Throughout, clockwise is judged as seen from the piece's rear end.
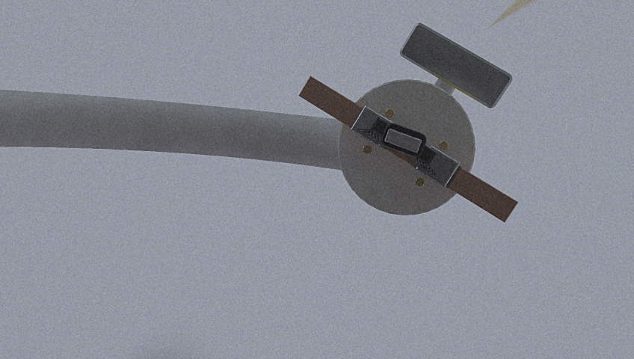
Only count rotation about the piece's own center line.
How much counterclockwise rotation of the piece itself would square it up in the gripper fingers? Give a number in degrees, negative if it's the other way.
+11
